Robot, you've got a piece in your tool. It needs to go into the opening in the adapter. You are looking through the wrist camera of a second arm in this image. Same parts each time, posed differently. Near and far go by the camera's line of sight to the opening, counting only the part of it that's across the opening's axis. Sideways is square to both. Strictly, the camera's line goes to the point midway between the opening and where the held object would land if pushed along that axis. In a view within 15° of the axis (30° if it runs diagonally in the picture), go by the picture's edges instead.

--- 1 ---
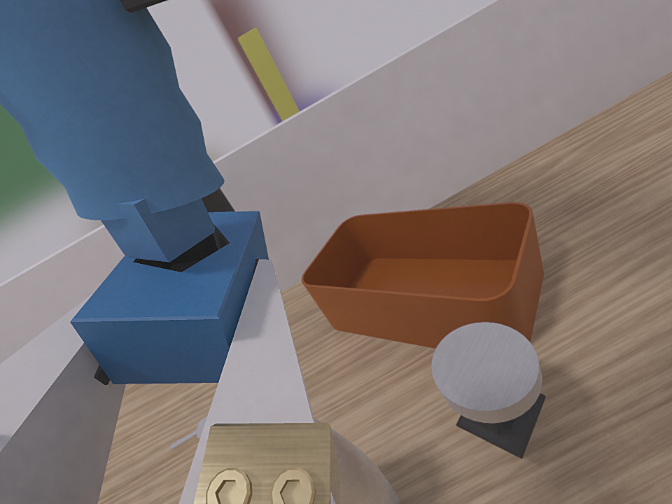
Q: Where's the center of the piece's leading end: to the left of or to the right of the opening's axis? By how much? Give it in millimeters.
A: left, 1.4 mm
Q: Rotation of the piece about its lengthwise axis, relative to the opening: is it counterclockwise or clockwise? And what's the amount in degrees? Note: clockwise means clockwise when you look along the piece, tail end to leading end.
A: clockwise, 1°
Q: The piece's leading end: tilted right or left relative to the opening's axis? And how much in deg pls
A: right, 8°
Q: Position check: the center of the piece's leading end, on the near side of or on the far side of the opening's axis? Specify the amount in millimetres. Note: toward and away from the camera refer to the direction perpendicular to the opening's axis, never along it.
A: near side, 2.2 mm
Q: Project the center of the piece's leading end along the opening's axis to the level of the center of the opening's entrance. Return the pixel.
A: (178, 250)

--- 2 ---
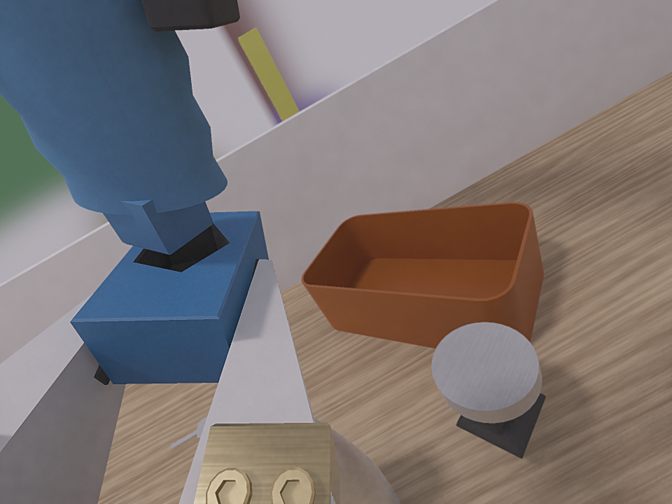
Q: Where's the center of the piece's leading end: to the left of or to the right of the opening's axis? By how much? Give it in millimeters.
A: left, 1.3 mm
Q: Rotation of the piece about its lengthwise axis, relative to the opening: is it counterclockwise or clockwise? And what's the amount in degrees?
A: 0°
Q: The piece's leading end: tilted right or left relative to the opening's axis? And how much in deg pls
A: right, 5°
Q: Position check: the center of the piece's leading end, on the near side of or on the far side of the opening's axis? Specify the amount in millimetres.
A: far side, 1.7 mm
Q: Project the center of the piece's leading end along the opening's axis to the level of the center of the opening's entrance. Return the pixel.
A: (176, 242)

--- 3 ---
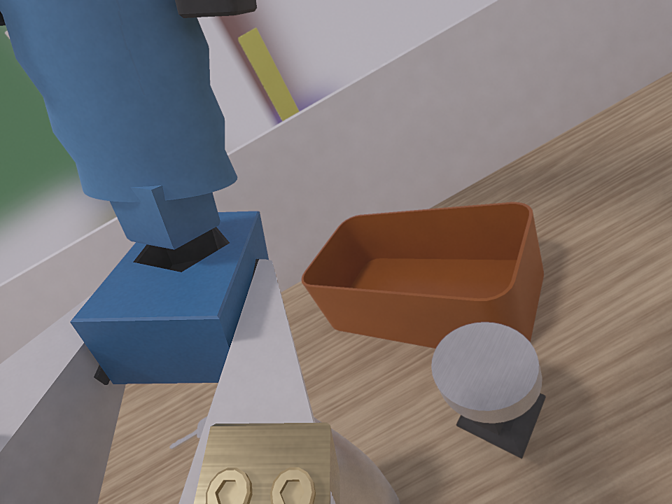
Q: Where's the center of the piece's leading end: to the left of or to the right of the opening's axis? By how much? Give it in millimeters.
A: 0.0 mm
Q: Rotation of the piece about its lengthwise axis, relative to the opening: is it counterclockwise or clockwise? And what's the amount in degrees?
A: 0°
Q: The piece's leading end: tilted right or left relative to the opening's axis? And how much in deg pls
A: 0°
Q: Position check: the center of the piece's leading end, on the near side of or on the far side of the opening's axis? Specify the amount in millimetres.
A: 0.0 mm
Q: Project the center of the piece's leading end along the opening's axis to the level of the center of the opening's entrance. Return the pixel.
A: (183, 244)

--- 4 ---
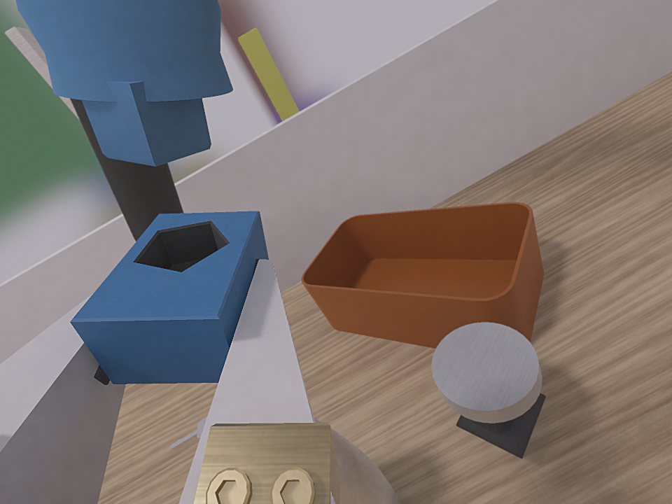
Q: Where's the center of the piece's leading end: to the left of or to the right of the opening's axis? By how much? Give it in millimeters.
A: right, 2.3 mm
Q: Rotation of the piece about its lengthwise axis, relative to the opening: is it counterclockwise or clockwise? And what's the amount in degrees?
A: clockwise, 2°
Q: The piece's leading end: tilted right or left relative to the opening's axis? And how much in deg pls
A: left, 2°
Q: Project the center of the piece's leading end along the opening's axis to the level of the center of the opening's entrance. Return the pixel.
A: (193, 241)

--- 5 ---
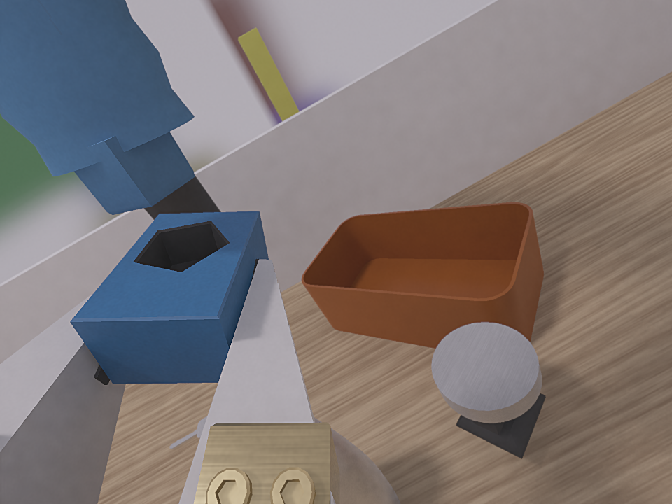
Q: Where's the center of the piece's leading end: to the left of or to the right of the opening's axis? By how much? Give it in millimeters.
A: left, 1.8 mm
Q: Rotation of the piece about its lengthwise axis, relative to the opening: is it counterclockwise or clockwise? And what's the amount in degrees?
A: counterclockwise, 5°
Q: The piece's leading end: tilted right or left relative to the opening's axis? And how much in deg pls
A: right, 14°
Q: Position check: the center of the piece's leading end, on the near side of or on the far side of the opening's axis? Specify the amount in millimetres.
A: far side, 3.6 mm
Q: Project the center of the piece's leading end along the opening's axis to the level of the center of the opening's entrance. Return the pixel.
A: (173, 239)

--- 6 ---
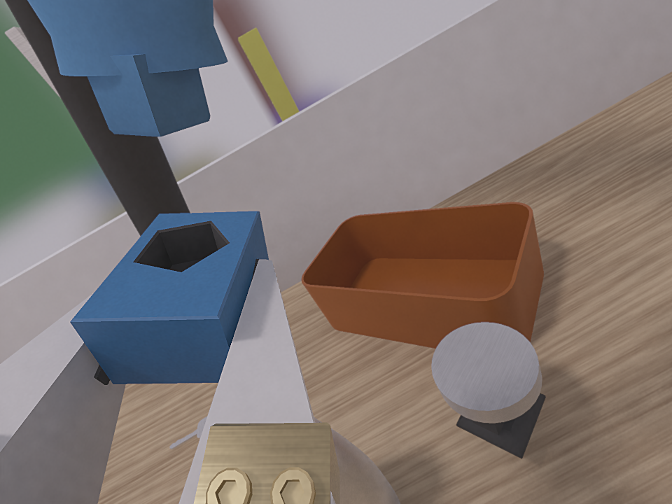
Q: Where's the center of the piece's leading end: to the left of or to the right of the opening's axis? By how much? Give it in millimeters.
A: right, 4.3 mm
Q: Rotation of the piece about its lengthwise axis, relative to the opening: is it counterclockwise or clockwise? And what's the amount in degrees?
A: counterclockwise, 1°
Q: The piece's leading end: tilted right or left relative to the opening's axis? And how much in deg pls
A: 0°
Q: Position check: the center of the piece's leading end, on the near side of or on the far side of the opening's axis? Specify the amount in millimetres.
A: far side, 7.1 mm
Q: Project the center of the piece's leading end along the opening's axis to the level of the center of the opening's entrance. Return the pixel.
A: (196, 225)

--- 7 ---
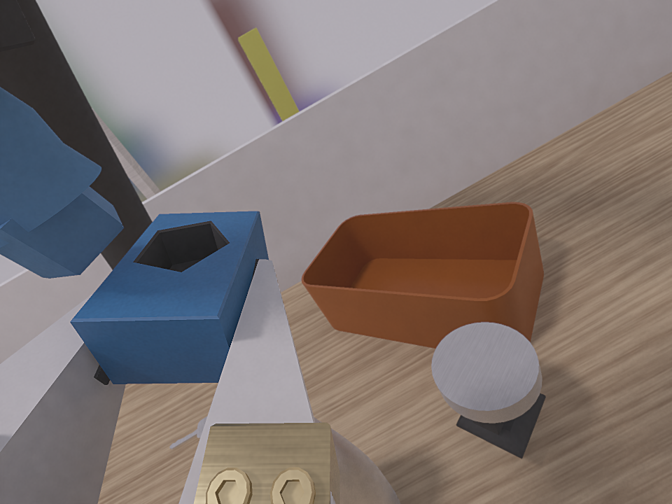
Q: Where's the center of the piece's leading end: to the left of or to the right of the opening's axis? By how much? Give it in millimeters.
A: left, 17.2 mm
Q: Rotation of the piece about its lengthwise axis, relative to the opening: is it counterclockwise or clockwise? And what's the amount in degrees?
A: counterclockwise, 2°
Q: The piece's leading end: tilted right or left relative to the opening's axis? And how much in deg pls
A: right, 26°
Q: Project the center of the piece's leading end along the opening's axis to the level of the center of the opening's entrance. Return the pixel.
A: (102, 270)
